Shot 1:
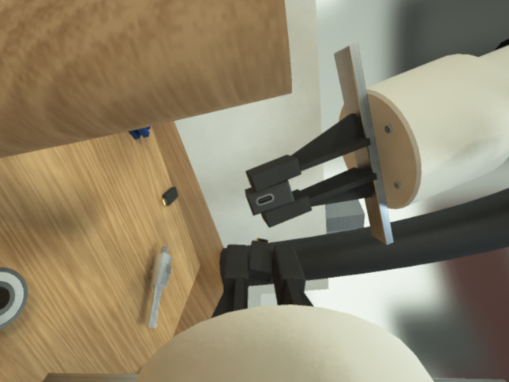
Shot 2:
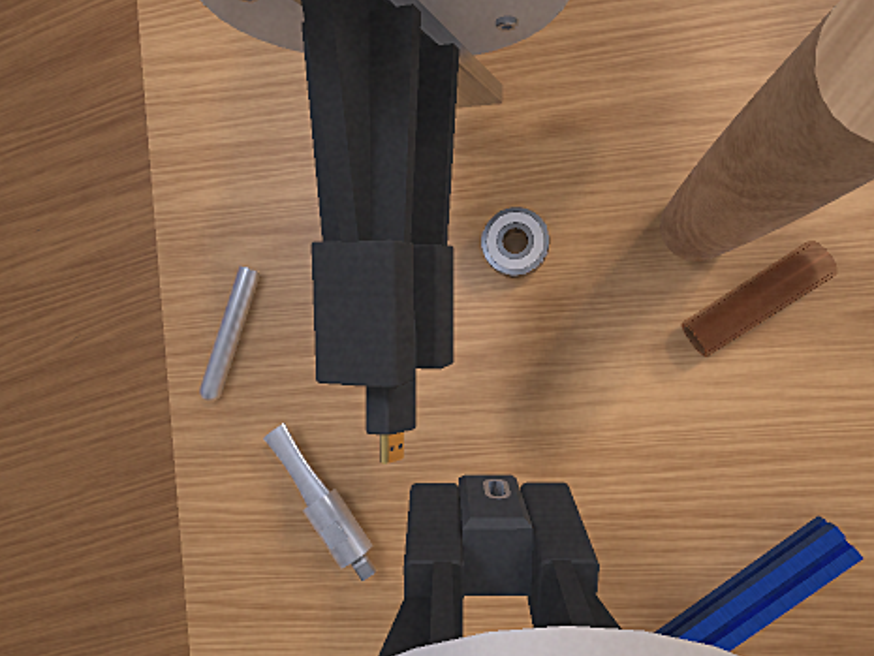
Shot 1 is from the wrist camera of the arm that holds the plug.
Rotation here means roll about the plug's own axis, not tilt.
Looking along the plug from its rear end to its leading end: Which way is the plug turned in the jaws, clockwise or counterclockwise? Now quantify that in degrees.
Clockwise, 8°
